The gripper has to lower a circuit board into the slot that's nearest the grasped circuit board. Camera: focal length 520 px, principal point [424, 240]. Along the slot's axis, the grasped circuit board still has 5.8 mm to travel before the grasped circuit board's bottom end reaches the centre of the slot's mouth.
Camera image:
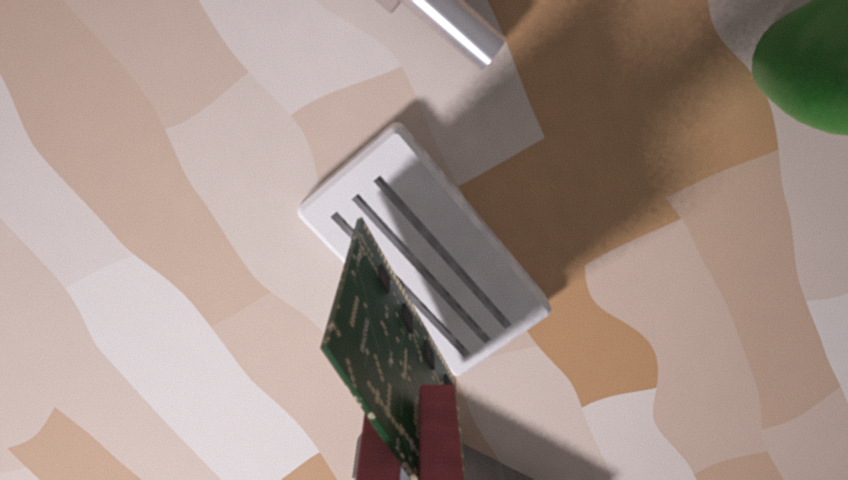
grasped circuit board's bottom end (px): [409, 304]
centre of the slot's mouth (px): [404, 289]
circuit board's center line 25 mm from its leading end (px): [408, 352]
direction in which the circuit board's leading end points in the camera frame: [-0.01, -0.40, 0.91]
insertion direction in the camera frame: [-0.02, -0.37, 0.93]
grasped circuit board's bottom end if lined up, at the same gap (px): [404, 297]
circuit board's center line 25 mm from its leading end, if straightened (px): [409, 349]
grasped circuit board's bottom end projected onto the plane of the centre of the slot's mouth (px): [410, 295]
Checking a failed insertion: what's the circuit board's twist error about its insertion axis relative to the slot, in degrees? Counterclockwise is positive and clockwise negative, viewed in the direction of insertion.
-13.5°
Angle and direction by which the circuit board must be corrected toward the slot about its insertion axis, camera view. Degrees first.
13.5° counterclockwise
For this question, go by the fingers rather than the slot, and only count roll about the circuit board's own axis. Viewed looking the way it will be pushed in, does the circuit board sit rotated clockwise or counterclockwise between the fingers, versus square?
counterclockwise
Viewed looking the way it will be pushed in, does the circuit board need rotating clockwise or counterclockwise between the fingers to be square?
clockwise
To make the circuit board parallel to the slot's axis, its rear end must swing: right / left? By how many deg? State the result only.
0.5 deg right
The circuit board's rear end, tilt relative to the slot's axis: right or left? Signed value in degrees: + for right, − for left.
-0.5
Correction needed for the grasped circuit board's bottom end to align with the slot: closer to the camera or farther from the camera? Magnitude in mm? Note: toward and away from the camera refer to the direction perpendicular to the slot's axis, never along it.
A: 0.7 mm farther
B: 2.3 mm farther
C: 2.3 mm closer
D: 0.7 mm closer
C
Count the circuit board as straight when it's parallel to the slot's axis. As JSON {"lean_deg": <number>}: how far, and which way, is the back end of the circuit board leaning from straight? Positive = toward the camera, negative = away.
{"lean_deg": -2.4}
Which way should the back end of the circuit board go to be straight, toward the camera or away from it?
Toward the camera, by 2.4°.
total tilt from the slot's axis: 2.4 deg
